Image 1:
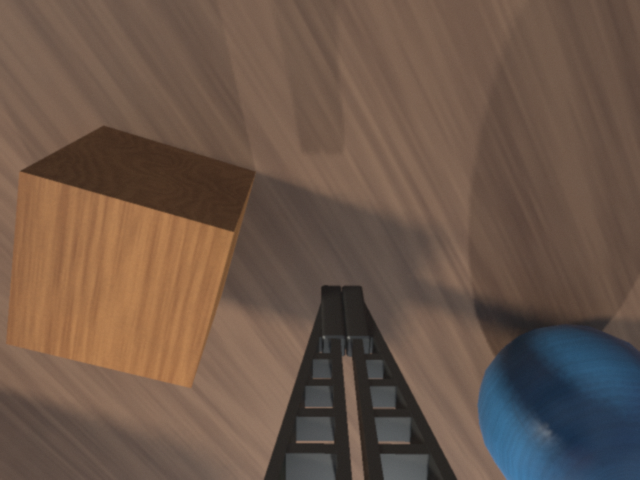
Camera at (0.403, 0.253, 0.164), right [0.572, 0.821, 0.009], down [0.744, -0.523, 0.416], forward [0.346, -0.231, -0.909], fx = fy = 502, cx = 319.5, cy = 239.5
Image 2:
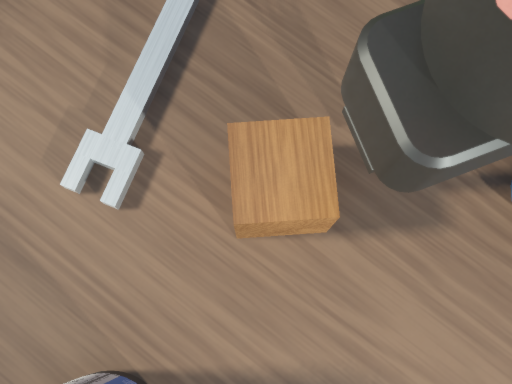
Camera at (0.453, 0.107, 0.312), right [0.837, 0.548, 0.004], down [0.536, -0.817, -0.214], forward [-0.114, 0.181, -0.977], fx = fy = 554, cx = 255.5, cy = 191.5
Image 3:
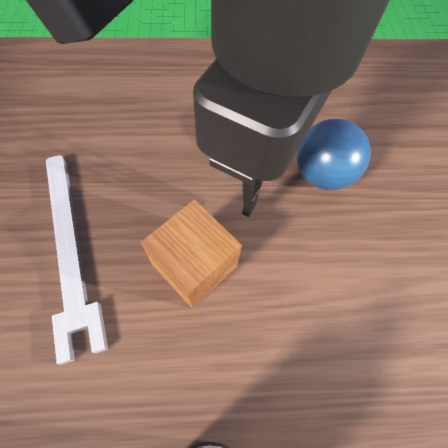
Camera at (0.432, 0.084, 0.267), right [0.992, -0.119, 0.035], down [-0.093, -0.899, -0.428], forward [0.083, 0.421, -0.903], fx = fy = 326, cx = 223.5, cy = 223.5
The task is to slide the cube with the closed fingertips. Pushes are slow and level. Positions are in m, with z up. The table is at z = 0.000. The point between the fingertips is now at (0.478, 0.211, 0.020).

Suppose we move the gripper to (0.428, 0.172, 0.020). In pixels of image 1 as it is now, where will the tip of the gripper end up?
(151, 242)

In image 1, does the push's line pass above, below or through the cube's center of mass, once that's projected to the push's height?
Through it

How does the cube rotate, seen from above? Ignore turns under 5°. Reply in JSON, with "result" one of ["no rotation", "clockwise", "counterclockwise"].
{"result": "no rotation"}
